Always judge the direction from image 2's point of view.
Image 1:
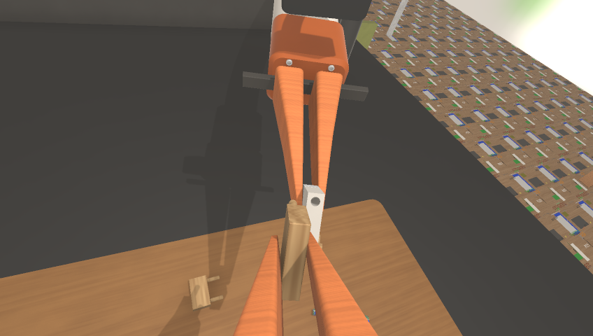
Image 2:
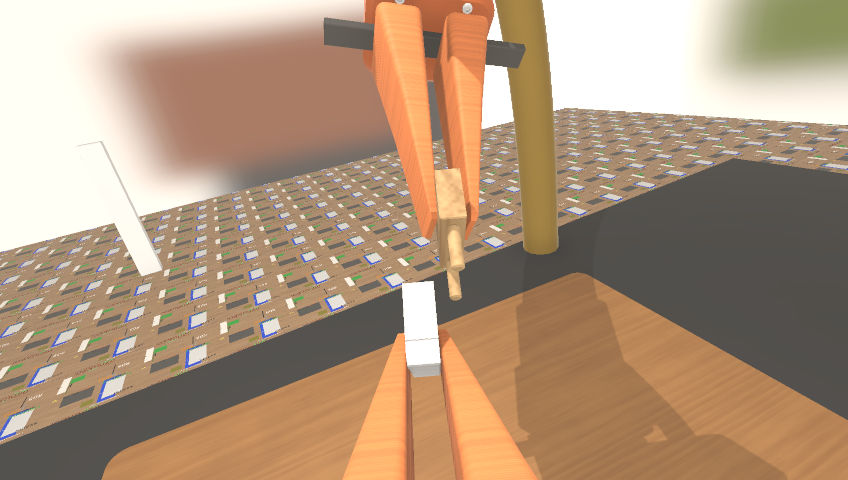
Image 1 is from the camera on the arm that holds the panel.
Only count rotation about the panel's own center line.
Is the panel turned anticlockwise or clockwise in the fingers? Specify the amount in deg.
12.5° anticlockwise
